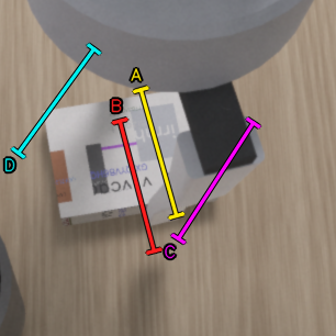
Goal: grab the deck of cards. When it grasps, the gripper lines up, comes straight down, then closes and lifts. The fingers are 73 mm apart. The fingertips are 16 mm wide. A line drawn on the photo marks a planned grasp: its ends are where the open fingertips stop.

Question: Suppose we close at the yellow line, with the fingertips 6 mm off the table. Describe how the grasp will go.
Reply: It's held firmly, and lifts cleanly.
